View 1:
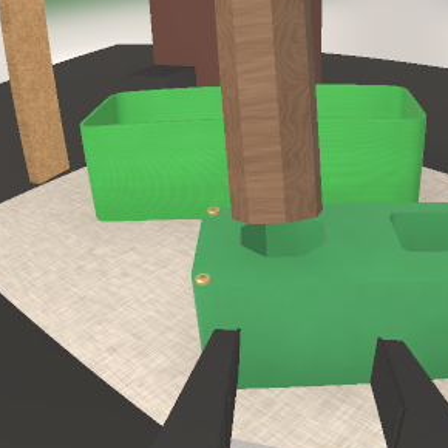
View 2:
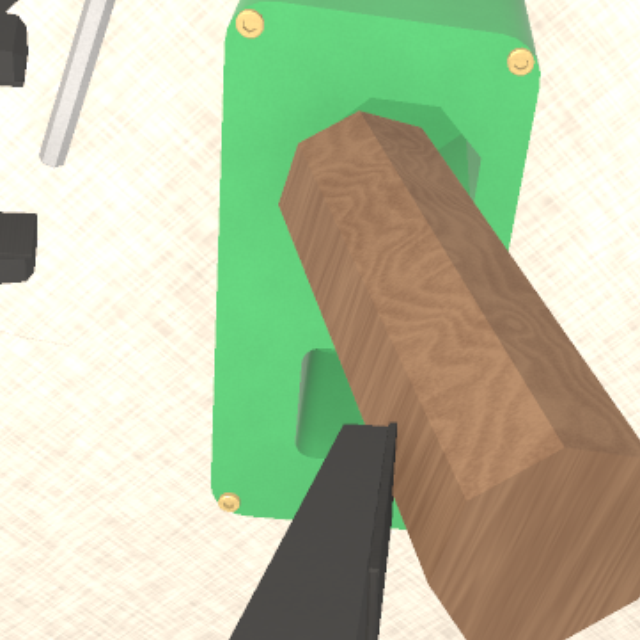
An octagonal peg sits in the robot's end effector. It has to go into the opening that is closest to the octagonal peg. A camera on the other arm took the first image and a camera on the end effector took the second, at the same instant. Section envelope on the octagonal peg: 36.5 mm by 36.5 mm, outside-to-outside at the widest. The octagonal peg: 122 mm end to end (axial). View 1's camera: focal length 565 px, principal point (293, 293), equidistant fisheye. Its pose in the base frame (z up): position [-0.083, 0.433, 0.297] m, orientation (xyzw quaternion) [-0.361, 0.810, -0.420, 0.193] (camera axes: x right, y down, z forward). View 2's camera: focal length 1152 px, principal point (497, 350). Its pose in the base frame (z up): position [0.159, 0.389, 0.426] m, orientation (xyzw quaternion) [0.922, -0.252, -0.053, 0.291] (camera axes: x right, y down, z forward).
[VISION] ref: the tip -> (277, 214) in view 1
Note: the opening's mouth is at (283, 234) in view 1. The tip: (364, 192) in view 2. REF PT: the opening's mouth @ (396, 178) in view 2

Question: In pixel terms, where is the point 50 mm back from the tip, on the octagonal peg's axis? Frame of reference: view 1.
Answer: (269, 97)

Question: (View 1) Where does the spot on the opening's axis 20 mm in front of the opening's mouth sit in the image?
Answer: (282, 194)

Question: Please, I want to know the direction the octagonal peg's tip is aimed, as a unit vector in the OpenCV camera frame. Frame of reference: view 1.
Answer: [0.06, 0.94, 0.33]

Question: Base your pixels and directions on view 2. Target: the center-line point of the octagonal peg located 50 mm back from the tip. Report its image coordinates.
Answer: (423, 302)

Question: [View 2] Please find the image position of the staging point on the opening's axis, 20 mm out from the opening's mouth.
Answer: (394, 217)

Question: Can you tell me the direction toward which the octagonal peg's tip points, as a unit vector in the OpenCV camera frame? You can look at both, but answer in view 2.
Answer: [-0.32, -0.54, 0.78]

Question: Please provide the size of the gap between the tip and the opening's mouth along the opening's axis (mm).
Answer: 14 mm

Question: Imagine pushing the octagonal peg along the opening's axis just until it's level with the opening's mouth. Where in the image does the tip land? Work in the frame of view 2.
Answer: (367, 166)

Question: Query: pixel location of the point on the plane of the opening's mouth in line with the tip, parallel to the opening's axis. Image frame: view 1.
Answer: (278, 242)

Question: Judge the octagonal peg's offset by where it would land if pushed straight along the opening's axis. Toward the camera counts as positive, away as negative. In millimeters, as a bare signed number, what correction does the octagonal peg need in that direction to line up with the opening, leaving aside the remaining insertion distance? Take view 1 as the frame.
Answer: -7

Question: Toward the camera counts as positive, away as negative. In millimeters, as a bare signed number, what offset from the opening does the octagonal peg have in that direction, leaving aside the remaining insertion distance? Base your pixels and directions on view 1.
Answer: 7

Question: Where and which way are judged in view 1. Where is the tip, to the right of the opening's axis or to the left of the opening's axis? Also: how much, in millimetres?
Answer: Left, 2 mm

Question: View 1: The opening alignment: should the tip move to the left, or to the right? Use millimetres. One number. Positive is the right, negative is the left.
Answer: 2

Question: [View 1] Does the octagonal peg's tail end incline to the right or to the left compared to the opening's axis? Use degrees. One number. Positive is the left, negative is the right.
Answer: 3

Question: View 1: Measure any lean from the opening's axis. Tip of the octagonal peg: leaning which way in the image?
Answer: Right

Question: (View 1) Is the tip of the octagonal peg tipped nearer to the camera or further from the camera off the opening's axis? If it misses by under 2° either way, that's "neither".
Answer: Nearer

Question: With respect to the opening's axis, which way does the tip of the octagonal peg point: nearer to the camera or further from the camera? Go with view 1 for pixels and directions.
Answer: Nearer

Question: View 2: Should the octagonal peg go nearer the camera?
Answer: No

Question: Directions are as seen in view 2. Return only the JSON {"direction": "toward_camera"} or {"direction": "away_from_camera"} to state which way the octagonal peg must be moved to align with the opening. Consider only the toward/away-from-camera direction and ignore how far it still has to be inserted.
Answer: {"direction": "away_from_camera"}
